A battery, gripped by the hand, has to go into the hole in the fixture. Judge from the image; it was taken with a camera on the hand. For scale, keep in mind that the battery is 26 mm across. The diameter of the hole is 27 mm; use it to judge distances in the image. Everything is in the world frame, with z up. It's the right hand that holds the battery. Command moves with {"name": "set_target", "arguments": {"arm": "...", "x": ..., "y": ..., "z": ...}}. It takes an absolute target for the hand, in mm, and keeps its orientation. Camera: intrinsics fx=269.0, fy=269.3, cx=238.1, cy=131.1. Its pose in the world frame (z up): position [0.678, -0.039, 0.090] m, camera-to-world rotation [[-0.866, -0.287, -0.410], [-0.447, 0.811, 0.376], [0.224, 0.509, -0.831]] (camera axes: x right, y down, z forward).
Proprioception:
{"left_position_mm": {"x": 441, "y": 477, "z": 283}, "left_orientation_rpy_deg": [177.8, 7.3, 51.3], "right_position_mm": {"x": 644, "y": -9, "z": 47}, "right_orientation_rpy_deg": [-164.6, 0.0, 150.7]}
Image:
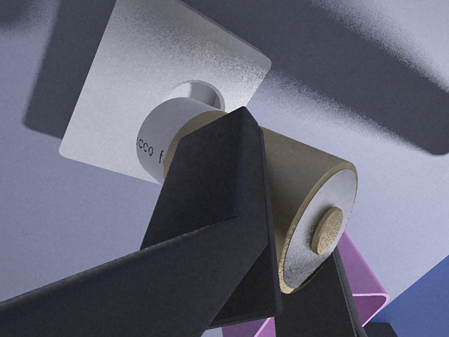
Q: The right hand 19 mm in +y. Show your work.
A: Now at {"x": 644, "y": -9, "z": 47}
Move by {"x": 0, "y": 19, "z": 0}
x: 644 + 0 = 644
y: -9 + 19 = 10
z: 47 + 0 = 47
Final answer: {"name": "set_target", "arguments": {"arm": "right", "x": 644, "y": 10, "z": 47}}
